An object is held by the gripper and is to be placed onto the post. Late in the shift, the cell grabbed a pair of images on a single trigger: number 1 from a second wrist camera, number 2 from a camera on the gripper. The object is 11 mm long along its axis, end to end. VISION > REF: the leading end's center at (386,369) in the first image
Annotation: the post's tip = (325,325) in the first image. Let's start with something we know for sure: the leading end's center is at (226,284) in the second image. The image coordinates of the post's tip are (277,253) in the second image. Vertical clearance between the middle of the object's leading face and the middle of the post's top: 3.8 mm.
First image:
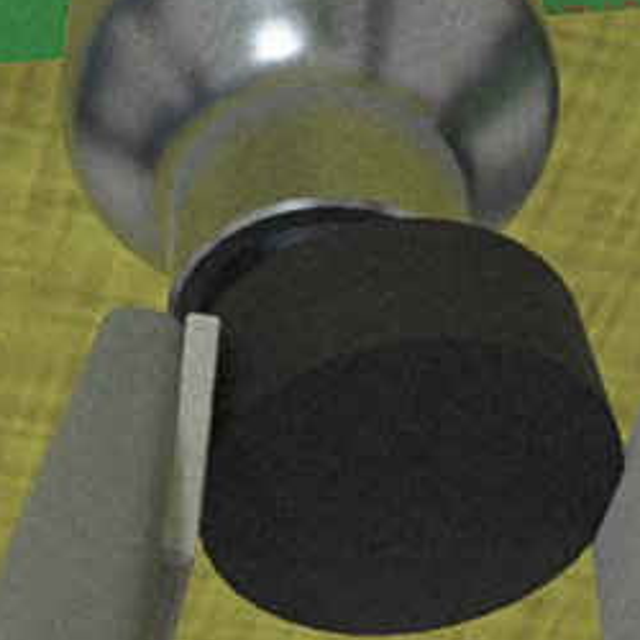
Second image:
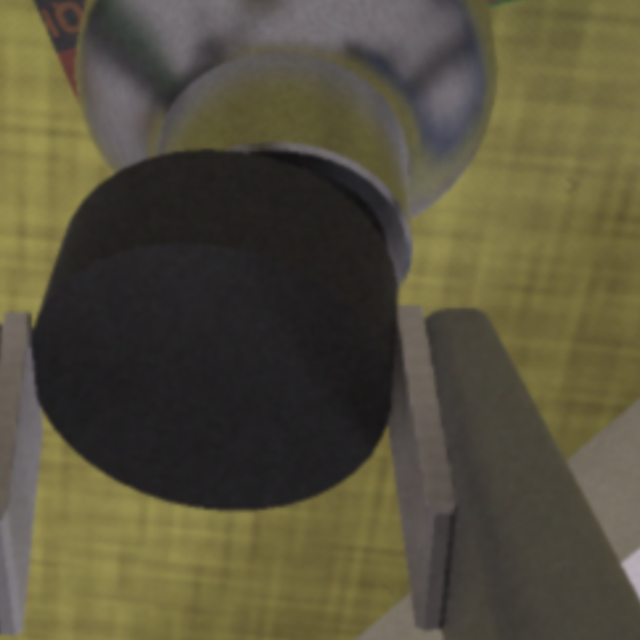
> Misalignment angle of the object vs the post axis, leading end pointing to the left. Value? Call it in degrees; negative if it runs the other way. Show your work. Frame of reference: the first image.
Leading end at (386,369)
10 mm back along its center line: (409,482)
If it were straight, that would be at (397,480)
The difference has a component of 12.0 px to the right
At about 15.97 px/mm, that's 12.0 / 15.97 = 0.8 mm
Its tail end leans asin(0.8 / 10) = 5° that way, so its leading end points to the left
So: +5
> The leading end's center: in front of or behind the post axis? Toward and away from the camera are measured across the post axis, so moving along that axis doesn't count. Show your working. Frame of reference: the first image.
The first image: leading end at (386,369), post at (325,325)
The second image: leading end at (226,284), post at (277,253)
Let g be the gap along the axis, d the offset away from the first image's camera, and s the offset to the right in the first image
s ≈ 3.8 mm
In the first image it looks 3.2 mm out along the axis: 0.68 g + 0.74 d - 0.02 s = 3.2
In the second image it looks 2.6 mm out along the axis: 0.65 g - 0.72 d + 0.23 s = 2.6
Solving: g = 3.7 mm, d = 1.0 mm
So: behind
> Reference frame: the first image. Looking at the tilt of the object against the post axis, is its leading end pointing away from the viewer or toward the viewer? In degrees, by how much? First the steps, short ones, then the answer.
Leading end at (386,369)
10 mm back along its center line: (409,482)
If it were straight, that would be at (397,480)
The difference has a component of 2.6 px away from the viewer
At about 11.1 px/mm, that's 2.6 / 11.1 = 0.2 mm
Its tail end leans asin(0.2 / 10) = 1° that way, so its leading end points toward the viewer
So: toward, 1°
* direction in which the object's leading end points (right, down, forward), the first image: [-0.14, -0.59, 0.80]
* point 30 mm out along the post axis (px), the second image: (265,552)
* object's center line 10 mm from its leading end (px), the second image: (209,374)
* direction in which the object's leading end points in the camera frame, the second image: [0.16, -0.56, 0.81]
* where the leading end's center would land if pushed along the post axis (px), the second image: (229,253)
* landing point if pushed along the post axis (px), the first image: (382,330)
